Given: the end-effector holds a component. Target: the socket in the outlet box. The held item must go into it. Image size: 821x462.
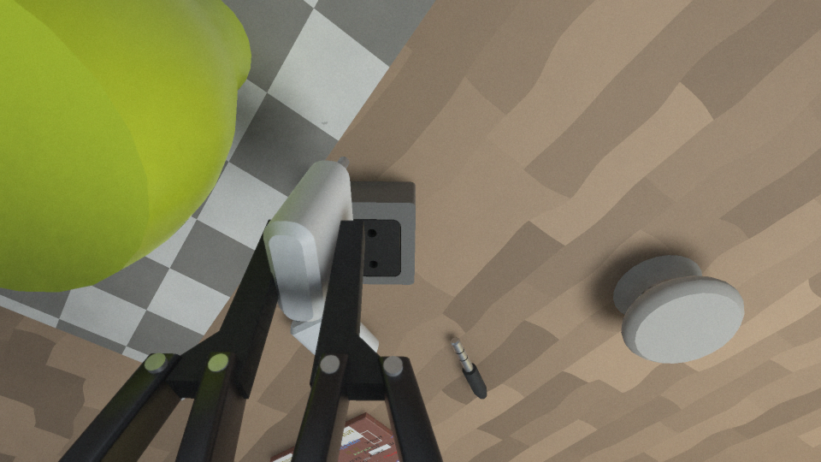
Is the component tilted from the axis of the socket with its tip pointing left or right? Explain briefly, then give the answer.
Tip at [346, 182]
50 mm back along its center line: [307, 253]
If it were straight, that would be at [324, 253]
The difference has a component of 17.0 px left
At about 3.2 px/mm, that's 17.0 / 3.2 = 5.3 mm
Its back end leans asin(5.3 / 50) = 6° that way, so its tip points right
Answer: right
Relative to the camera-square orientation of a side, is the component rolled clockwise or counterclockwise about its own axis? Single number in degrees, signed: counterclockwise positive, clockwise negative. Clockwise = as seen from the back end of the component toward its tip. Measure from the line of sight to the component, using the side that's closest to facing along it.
29
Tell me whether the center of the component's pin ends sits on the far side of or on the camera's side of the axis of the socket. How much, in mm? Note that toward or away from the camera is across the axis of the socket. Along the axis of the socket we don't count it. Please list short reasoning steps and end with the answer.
Tip at [346, 182], socket at [372, 249]
Gap along the axis ≈ 10.6 mm
Pushed straight in, it lands at [349, 171]
Its miss has a component of 71.5 px towards the camera
Scale that way ≈ 1.83 px/mm
Offset = 71.5 / 1.83 = 39.1 mm
Answer: camera's side, 39.1 mm
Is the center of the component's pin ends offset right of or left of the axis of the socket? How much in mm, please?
left, 17.7 mm
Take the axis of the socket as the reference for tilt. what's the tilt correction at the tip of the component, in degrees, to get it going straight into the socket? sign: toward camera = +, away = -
-2°
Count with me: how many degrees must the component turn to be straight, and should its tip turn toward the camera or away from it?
2 degrees, away from the camera.
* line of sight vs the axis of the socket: 36 degrees
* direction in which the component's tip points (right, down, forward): [0.12, -0.55, 0.83]
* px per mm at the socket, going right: 2.0
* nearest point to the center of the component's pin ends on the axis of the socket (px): [370, 262]
